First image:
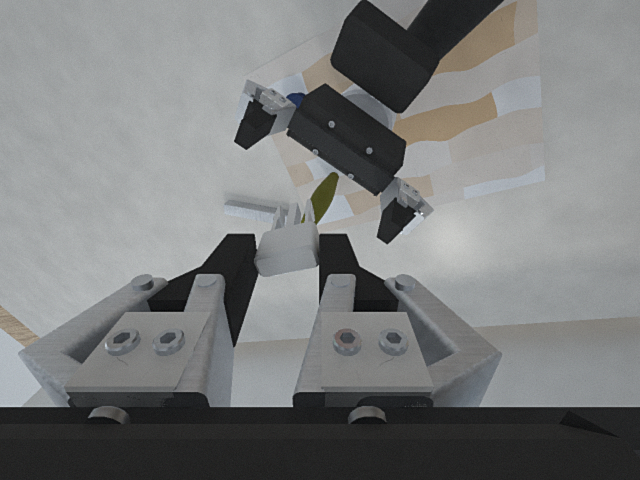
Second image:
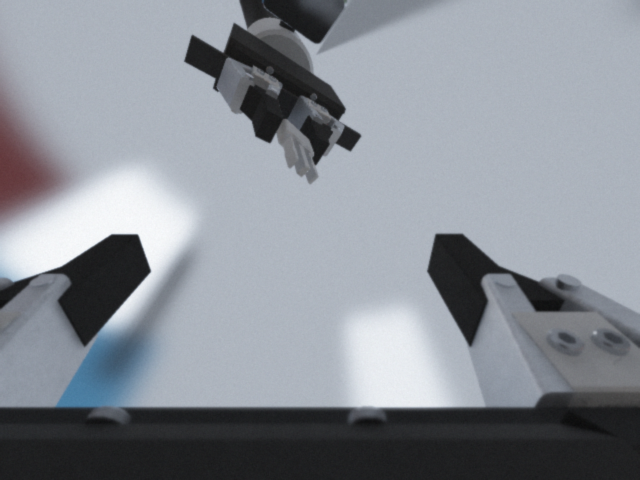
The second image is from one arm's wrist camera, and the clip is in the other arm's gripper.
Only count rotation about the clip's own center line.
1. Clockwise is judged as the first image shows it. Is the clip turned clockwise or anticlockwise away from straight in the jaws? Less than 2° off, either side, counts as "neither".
Anticlockwise

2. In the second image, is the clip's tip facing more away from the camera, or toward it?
Toward

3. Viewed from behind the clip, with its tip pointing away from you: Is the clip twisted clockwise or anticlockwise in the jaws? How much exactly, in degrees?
Anticlockwise, 14°

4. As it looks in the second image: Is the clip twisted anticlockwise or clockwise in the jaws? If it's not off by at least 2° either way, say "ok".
Clockwise
